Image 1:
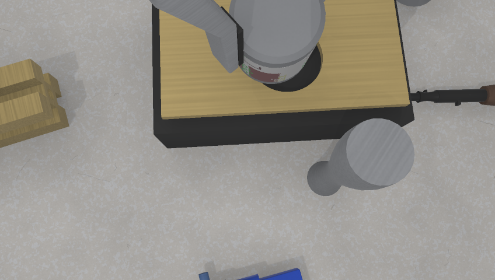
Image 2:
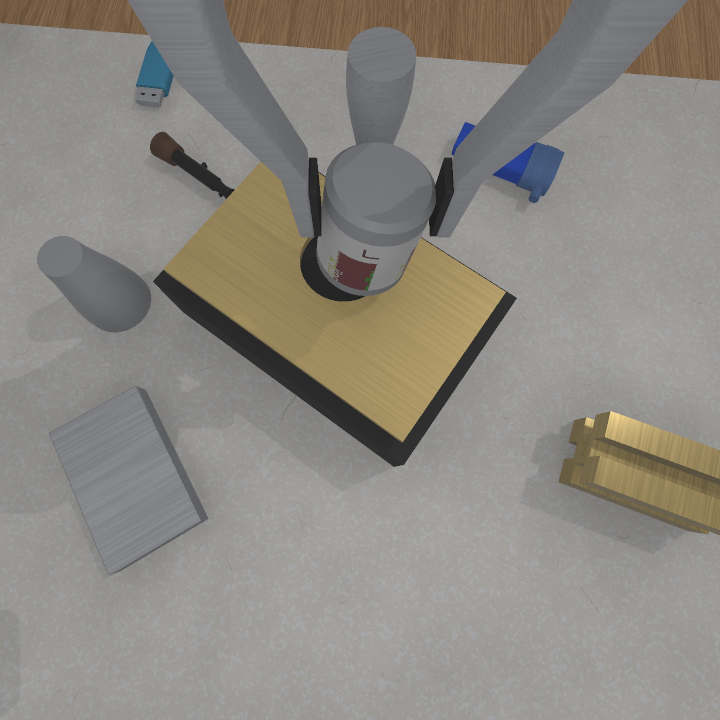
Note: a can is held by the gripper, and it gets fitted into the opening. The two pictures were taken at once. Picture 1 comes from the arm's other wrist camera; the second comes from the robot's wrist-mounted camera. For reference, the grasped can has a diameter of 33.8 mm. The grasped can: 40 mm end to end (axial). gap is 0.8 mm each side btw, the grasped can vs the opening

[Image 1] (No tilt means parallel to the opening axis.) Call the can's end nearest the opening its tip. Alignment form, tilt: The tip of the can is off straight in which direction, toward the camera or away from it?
The tip is off straight by 9.7° away from the camera.
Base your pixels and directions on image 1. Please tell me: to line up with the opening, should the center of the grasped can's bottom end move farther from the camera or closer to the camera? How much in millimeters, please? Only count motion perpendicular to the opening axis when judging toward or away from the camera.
2.4 mm farther
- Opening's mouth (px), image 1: (285, 56)
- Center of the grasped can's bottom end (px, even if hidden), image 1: (271, 47)
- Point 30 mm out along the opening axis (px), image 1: (295, 24)
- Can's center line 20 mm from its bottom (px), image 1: (273, 33)
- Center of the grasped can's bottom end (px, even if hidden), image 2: (360, 258)
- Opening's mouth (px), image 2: (343, 260)
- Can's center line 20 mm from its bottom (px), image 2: (370, 225)
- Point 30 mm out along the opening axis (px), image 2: (343, 218)
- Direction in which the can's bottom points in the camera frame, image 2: [-0.13, 0.35, 0.93]
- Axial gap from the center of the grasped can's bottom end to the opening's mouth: 10.6 mm
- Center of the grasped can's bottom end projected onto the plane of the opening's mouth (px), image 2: (360, 271)
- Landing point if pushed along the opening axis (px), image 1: (269, 57)
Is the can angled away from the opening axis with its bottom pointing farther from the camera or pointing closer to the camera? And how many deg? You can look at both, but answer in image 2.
6.3° closer
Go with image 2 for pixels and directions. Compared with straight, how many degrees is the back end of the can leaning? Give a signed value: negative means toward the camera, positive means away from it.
+6.3°
